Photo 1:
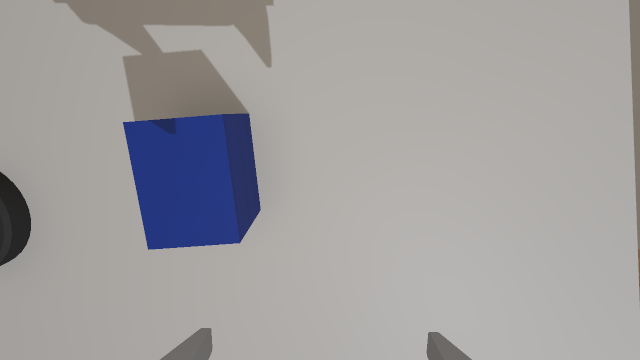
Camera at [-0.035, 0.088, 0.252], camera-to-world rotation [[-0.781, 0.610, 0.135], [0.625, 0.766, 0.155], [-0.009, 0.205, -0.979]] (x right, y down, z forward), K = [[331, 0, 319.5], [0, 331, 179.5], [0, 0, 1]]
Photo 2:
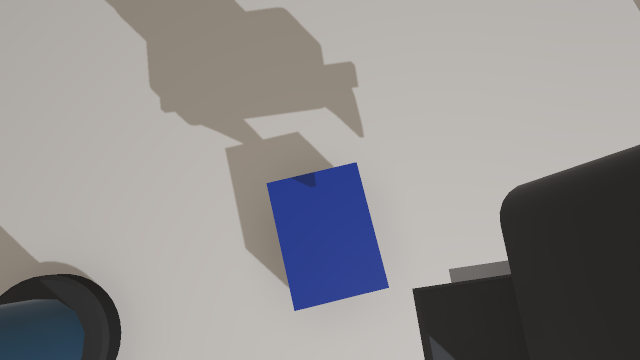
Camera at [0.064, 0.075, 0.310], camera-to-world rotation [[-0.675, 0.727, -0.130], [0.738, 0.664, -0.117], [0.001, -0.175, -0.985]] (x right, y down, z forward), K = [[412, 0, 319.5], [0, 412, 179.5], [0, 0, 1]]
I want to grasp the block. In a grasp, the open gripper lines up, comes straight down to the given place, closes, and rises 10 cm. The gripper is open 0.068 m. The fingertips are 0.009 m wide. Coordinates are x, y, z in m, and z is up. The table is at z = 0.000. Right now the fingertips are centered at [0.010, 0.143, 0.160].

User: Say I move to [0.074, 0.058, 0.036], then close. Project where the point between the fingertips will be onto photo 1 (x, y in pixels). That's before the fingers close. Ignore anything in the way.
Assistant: [167, 178]

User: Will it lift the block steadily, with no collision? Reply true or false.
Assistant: false

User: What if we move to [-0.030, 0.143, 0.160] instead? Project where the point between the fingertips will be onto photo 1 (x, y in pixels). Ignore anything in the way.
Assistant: [425, 266]

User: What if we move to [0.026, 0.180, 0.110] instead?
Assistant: [343, 339]

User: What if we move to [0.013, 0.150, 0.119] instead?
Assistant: [325, 291]
